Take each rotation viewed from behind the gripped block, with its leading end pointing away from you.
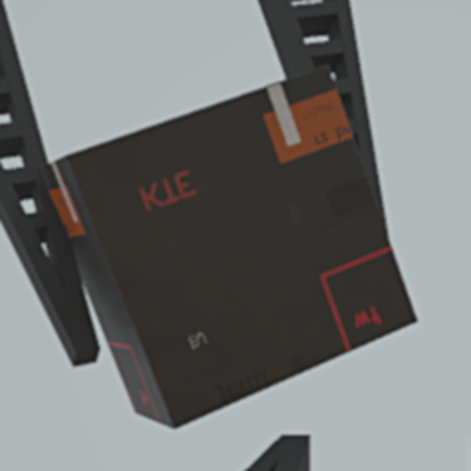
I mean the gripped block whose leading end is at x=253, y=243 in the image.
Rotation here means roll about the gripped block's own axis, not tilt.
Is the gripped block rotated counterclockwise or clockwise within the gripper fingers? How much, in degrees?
11° clockwise
